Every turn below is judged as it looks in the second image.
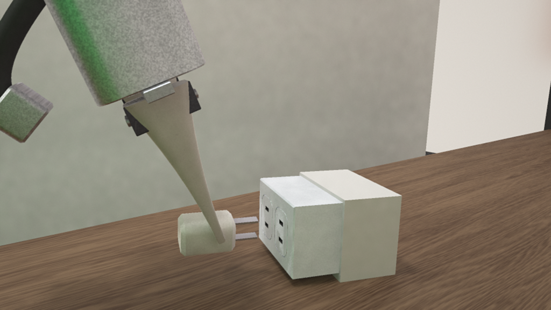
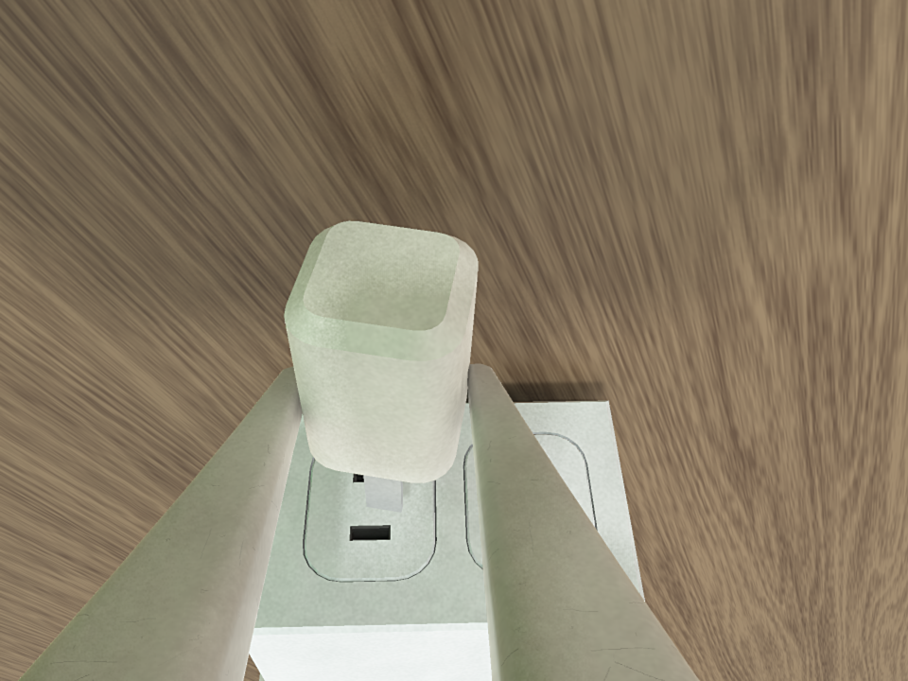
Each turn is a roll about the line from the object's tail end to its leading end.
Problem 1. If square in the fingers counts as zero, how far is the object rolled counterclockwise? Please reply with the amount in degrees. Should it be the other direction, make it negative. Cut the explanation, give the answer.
-11
